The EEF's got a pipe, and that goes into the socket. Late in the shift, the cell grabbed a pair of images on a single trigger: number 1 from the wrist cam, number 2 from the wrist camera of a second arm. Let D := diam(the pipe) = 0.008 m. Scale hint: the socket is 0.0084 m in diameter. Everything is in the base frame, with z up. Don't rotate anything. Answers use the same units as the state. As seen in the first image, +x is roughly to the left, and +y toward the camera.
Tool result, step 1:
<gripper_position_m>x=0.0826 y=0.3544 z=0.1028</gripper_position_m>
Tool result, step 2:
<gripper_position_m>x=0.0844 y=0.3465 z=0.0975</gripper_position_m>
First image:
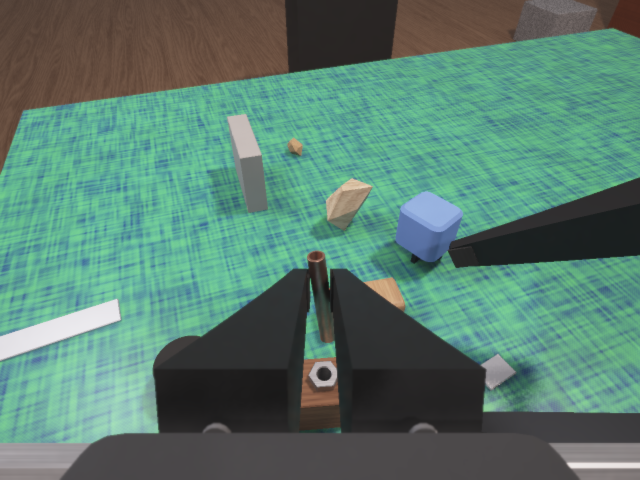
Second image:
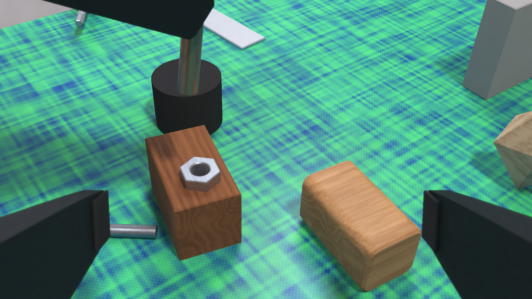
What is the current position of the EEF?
x=0.0844 y=0.3465 z=0.0975
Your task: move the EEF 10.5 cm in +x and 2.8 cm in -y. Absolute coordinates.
x=0.1894 y=0.3185 z=0.0975
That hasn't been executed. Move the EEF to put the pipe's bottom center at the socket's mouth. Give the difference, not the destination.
x=0.0019 y=-0.0028 z=-0.0431
